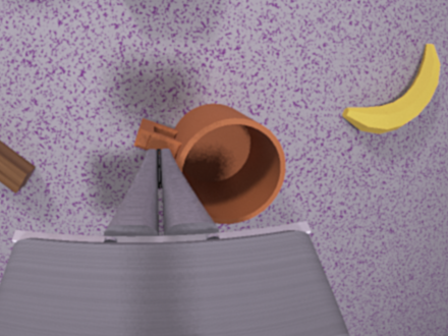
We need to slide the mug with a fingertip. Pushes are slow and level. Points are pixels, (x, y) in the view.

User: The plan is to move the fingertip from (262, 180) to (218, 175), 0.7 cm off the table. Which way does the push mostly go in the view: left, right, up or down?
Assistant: left

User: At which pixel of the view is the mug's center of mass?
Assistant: (212, 152)

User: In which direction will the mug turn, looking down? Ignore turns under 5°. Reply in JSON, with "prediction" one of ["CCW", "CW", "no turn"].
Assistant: {"prediction": "CW"}
